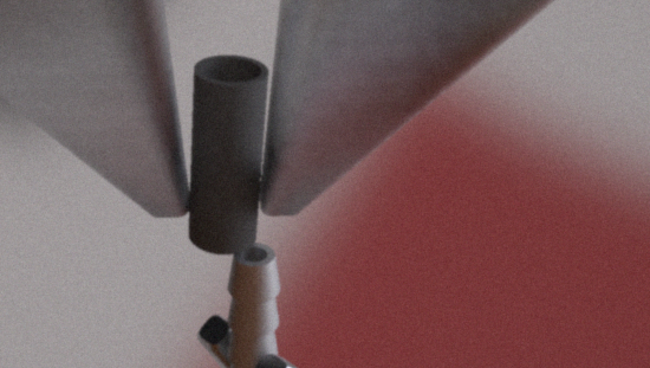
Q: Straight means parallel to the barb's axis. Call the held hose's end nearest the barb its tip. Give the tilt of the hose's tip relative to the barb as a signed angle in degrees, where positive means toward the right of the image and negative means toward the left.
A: -3°
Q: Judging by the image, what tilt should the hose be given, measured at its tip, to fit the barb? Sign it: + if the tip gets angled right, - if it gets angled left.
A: 3°
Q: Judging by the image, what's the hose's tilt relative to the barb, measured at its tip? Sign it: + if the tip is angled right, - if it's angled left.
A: -3°
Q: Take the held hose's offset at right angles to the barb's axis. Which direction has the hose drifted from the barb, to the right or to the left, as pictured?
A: It has drifted to the left.
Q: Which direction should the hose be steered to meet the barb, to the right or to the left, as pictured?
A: It should be steered to the right.
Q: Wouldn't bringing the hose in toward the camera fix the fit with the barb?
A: Yes
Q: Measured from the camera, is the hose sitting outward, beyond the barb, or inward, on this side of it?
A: Outward
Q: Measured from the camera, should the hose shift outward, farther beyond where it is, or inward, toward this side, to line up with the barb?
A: Inward
